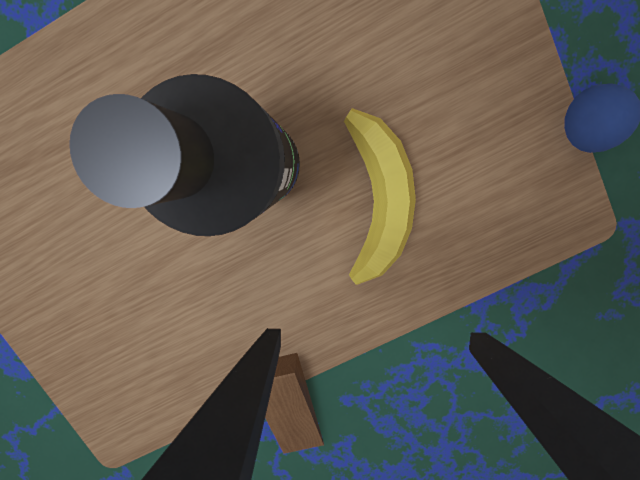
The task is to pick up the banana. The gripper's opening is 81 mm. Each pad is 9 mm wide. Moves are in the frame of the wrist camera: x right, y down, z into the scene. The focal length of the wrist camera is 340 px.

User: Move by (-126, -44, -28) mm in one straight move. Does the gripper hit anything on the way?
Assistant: No.
